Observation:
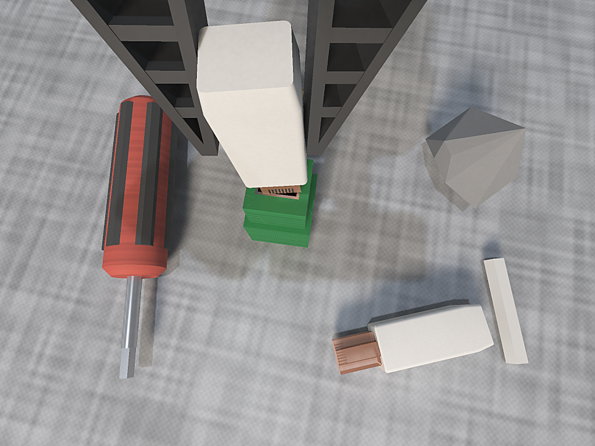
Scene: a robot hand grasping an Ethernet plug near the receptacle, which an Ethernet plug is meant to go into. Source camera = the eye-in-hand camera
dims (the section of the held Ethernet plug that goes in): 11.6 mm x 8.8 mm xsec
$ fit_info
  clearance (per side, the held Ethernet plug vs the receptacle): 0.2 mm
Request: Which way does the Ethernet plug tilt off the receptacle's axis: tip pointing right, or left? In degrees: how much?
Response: Right, 3°

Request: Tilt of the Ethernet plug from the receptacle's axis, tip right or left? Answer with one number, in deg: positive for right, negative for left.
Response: 3

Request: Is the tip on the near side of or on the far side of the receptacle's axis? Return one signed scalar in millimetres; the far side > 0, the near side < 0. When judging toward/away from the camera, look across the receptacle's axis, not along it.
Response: 0

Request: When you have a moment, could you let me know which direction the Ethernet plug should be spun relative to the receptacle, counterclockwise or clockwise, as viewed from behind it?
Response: Clockwise

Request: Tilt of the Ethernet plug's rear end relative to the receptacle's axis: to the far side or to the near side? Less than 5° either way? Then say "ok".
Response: ok

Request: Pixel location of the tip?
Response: (281, 183)

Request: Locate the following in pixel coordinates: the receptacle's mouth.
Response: (278, 183)

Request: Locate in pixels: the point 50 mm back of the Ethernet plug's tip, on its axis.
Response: (250, 76)

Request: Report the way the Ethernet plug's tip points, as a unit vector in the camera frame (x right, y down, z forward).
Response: [0.06, 0.24, 0.97]

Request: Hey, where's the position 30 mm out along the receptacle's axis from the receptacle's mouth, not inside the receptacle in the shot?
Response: (271, 134)

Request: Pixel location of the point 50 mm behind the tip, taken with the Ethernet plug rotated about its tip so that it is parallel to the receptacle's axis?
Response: (267, 72)

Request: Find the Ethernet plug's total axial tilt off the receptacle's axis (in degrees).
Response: 3°
